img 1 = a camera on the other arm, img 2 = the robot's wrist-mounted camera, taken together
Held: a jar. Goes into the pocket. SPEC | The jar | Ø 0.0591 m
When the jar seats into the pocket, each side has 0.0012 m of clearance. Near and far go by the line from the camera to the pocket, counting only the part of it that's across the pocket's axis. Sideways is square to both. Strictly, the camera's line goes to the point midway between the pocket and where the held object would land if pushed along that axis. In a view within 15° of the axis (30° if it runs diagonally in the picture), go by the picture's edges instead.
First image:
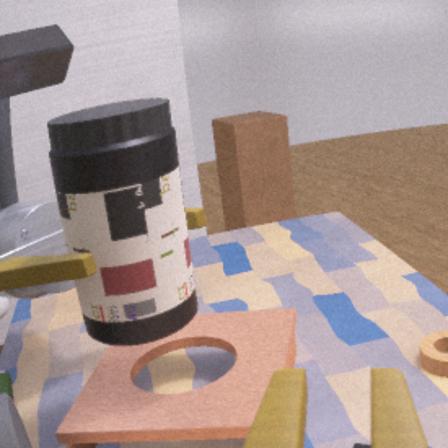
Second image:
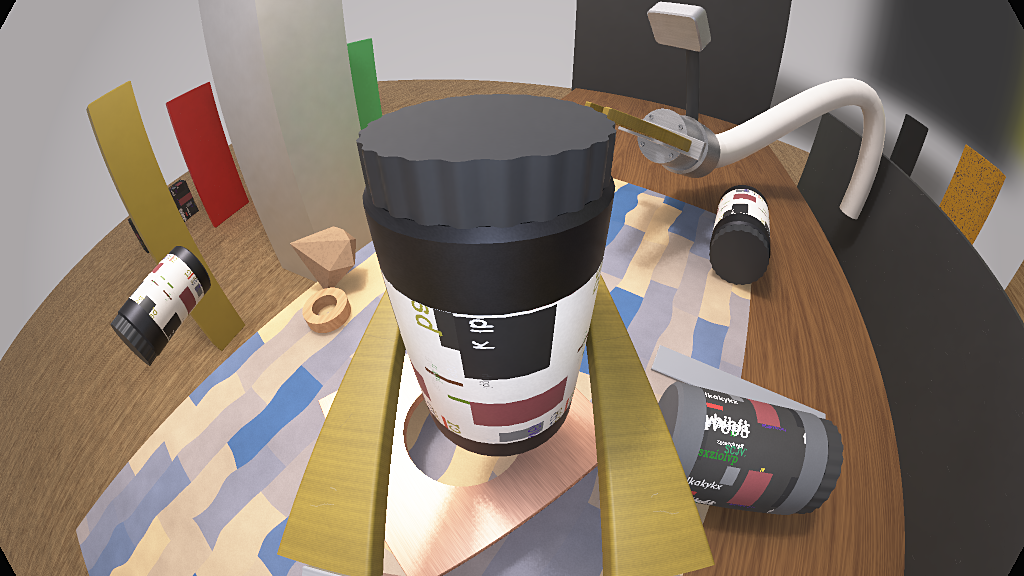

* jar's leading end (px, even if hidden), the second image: (499, 392)

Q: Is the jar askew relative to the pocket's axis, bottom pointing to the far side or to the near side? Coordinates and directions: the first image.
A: far side

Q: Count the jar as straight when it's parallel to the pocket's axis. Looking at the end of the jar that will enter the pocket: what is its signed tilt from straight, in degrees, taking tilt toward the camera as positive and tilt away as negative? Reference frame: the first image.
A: -2°
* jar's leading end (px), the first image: (142, 318)
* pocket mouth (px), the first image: (183, 363)
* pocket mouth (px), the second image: (462, 428)
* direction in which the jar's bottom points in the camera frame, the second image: [0.01, 0.75, 0.66]

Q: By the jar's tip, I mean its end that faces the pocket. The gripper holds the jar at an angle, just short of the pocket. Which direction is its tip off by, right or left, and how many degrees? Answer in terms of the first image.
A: Left, 2 degrees

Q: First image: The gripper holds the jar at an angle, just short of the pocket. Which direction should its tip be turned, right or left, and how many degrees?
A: Right, 2 degrees
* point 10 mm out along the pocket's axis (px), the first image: (179, 347)
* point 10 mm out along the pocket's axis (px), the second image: (460, 419)
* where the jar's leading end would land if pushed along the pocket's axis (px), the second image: (501, 427)
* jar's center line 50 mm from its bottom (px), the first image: (125, 226)
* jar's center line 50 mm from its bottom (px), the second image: (494, 305)
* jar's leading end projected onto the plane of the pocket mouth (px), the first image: (157, 379)

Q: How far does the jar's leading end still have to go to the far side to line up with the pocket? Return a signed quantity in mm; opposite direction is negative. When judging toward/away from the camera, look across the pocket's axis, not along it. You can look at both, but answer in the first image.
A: 11

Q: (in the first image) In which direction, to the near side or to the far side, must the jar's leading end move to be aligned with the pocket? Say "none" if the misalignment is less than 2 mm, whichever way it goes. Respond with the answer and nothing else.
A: far side

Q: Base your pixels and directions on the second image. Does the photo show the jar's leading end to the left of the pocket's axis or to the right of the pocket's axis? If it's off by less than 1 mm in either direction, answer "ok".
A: right

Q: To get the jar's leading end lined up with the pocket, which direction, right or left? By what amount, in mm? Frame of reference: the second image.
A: left, 19 mm
